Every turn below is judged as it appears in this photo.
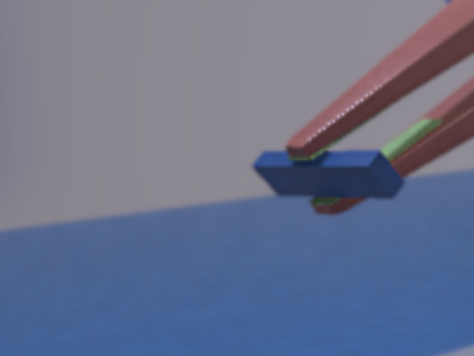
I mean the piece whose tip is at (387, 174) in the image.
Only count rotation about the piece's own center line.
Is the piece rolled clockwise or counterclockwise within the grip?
counterclockwise

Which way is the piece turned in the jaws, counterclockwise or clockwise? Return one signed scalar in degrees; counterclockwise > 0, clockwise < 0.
17
